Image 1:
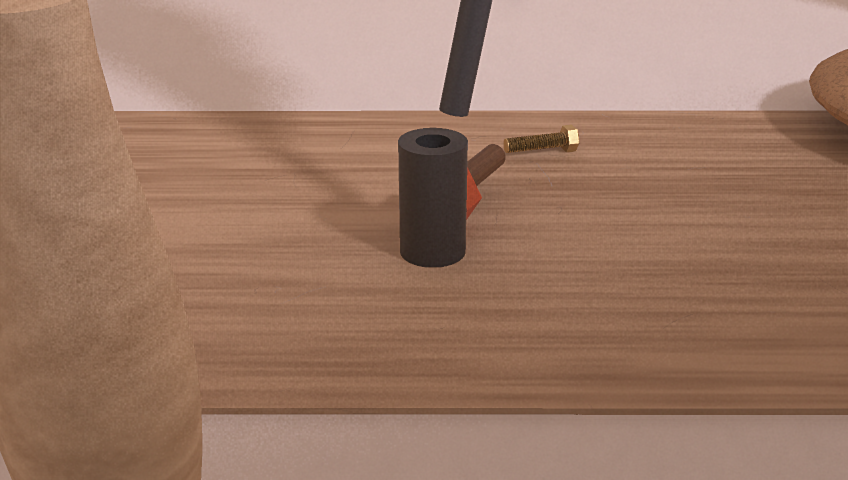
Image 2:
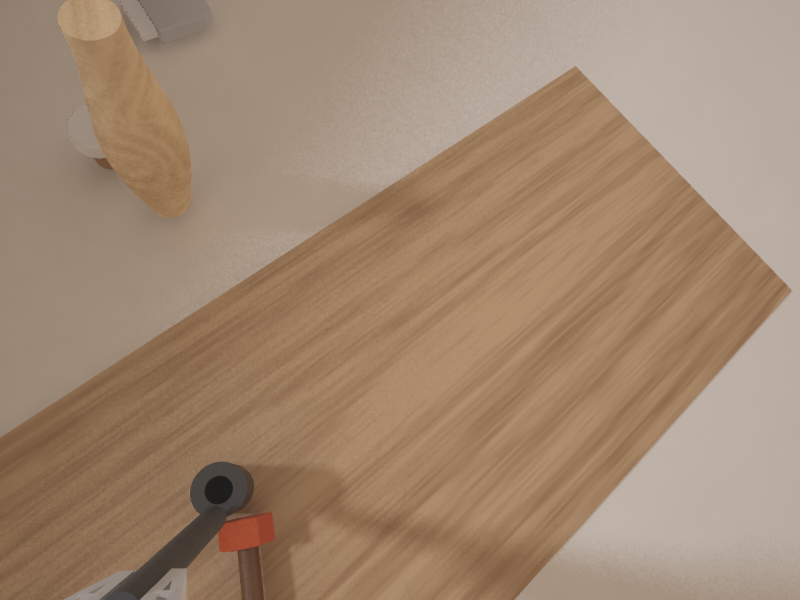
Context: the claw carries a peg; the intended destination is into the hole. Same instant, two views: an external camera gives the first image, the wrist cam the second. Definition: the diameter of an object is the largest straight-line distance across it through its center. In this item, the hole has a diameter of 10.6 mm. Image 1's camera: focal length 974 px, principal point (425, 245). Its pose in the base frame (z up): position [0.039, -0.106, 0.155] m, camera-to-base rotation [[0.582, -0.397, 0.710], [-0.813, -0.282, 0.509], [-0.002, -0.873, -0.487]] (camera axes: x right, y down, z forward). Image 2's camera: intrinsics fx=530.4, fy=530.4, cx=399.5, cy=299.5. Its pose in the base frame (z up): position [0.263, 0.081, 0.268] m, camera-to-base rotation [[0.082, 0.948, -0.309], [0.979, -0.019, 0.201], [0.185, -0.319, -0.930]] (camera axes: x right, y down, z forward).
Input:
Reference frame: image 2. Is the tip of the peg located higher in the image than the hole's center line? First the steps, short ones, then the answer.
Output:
Tip at (213, 518), hole at (218, 489)
Gap along the axis ≈ 6.5 mm
Pushed straight in, it lands at (216, 517)
Its miss has a component of 27.7 px down in the image
Scale that way ≈ 2.77 px/mm
Offset = 27.7 / 2.77 = 10.0 mm
So: no

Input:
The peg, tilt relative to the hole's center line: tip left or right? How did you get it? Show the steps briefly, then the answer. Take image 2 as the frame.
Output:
Tip at (213, 518)
50 mm back along its center line: (168, 564)
If it were straight, that would be at (188, 529)
The difference has a component of 17.1 px left
At about 3.73 px/mm, that's 17.1 / 3.73 = 4.6 mm
Its back end leans asin(4.6 / 50) = 5° that way, so its tip points right
So: right

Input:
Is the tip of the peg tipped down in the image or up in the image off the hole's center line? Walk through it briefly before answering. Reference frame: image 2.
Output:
Tip at (213, 518)
50 mm back along its center line: (168, 564)
If it were straight, that would be at (188, 529)
The difference has a component of 35.0 px down in the image
At about 3.9 px/mm, that's 35.0 / 3.9 = 9.0 mm
Its back end leans asin(9.0 / 50) = 10° that way, so its tip points up in the image
So: up
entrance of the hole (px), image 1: (432, 141)
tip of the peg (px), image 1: (453, 111)
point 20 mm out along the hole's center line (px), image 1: (433, 78)
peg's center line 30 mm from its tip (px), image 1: (473, 15)
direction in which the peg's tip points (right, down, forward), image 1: [-0.18, 0.89, 0.41]
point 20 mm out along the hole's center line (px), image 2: (211, 490)
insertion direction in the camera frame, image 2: [-0.18, 0.32, 0.93]
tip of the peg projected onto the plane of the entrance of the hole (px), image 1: (453, 131)

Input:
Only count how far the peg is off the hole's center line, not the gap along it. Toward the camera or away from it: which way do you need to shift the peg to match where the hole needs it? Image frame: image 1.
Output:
Toward

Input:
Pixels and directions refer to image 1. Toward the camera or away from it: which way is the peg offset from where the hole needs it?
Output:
Away

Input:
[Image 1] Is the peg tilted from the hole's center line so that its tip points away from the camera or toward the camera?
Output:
toward

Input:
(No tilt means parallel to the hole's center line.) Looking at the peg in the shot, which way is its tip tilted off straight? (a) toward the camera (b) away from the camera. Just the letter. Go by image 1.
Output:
a

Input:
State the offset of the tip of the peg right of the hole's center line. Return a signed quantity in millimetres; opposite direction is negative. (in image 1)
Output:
+6.3

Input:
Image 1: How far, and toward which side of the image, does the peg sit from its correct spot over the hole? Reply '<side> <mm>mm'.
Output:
right 6.3mm
